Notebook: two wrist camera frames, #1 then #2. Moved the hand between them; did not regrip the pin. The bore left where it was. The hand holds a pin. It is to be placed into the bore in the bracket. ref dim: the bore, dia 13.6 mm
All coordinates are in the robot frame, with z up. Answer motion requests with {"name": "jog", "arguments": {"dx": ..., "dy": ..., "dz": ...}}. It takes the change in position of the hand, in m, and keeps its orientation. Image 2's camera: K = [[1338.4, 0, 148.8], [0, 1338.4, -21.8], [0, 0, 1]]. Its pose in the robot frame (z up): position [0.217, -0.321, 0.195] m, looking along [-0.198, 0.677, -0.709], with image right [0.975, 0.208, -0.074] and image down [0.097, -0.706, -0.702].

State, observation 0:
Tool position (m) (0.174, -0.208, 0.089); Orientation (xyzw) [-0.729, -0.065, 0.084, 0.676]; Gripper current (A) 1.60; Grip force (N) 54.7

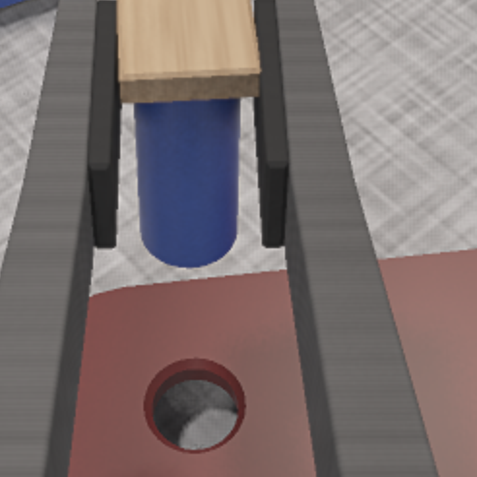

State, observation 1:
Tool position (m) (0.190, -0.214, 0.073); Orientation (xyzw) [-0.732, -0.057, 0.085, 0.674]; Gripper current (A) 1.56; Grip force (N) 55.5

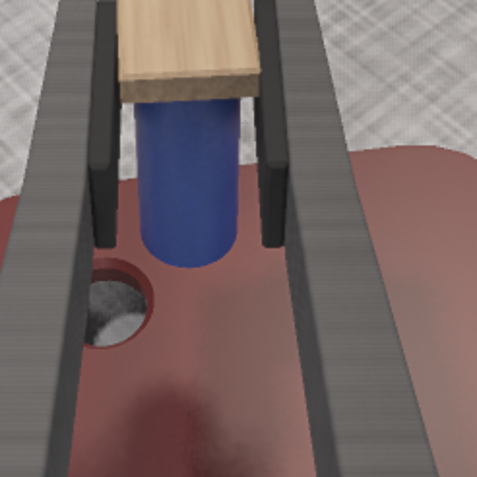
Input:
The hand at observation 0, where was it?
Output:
(0.174, -0.208, 0.089)

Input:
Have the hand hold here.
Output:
{"name": "jog", "arguments": {"dx": 0.000, "dy": 0.000, "dz": 0.000}}
